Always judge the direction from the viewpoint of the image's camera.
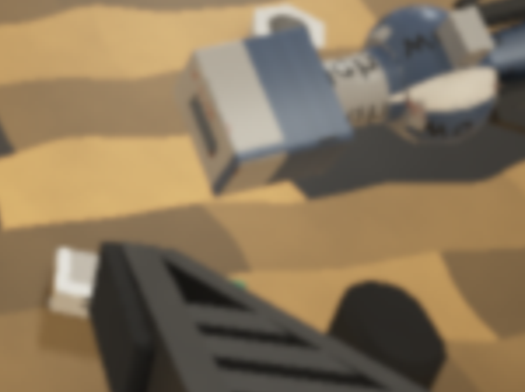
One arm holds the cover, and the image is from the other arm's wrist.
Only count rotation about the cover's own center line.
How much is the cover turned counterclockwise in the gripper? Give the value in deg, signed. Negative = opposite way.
+16.5
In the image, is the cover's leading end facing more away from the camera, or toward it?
Toward
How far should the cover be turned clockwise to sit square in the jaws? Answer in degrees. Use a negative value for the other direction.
+16.5
